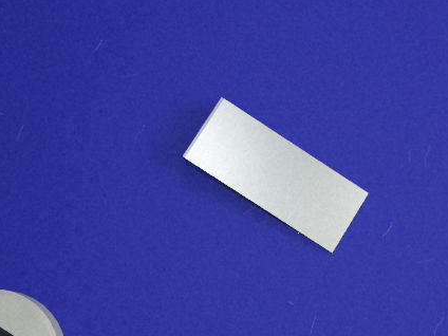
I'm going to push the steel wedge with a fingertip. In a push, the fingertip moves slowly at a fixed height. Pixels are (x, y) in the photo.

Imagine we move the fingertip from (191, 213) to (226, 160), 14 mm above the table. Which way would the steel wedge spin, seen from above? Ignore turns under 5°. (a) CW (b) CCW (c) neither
a
